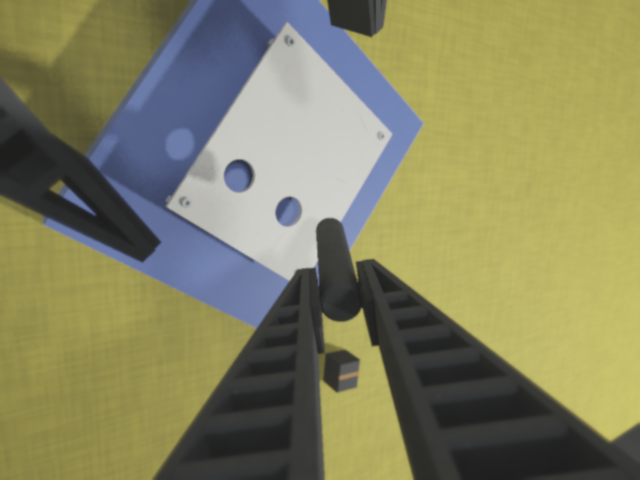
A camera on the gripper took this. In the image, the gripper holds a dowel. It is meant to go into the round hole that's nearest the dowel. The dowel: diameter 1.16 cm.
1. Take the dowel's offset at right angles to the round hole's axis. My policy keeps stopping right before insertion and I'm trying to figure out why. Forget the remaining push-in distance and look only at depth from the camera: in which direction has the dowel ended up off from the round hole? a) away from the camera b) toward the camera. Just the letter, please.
a

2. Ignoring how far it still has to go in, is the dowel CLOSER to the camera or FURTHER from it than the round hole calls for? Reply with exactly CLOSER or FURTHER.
FURTHER

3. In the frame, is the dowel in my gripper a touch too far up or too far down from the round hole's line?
down

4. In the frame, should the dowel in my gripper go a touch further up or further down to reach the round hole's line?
up

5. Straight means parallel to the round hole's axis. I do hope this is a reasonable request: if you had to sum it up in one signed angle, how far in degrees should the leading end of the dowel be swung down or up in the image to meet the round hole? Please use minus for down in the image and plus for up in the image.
-15.7°

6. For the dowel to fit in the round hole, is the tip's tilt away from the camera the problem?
Yes

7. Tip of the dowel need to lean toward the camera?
Yes
